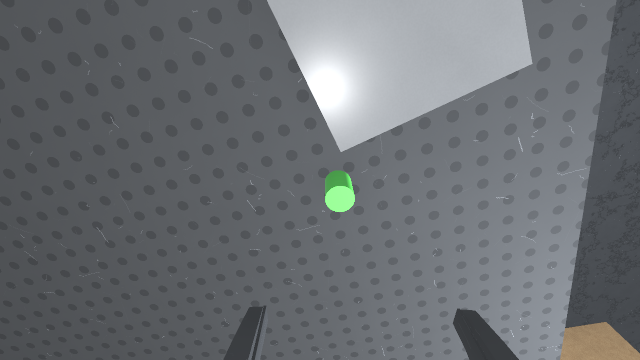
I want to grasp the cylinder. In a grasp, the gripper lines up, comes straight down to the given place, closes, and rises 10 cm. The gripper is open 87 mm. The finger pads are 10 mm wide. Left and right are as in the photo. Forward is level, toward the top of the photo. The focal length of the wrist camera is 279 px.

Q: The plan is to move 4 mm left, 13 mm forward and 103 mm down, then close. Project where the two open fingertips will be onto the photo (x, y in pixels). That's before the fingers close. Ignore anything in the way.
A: [284, 188] and [395, 190]

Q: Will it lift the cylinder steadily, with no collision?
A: Yes.
